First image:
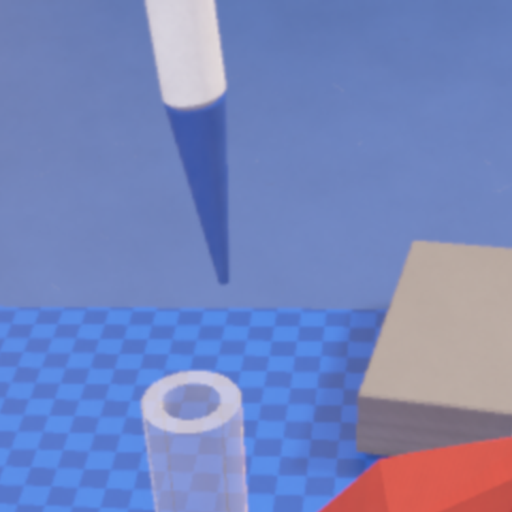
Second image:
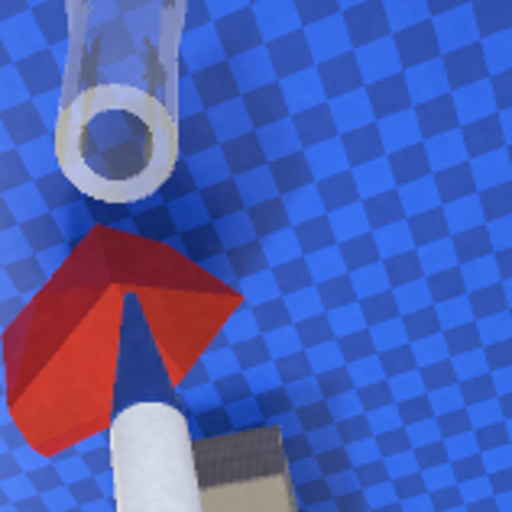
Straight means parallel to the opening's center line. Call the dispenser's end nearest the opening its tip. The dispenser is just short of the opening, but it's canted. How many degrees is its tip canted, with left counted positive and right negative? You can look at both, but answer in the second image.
+5°
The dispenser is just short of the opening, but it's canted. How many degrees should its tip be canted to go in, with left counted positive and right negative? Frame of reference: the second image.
-5°
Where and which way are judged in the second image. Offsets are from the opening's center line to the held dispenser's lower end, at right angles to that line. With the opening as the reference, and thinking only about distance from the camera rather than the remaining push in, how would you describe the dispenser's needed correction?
Closer to the camera
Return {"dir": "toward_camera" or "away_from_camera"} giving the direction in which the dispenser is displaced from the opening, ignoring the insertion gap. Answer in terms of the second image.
{"dir": "away_from_camera"}
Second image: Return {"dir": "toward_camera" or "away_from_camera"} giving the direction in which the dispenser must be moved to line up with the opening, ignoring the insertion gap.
{"dir": "toward_camera"}
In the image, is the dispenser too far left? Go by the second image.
No
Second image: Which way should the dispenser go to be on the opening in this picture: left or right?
left
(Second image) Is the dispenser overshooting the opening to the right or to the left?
right
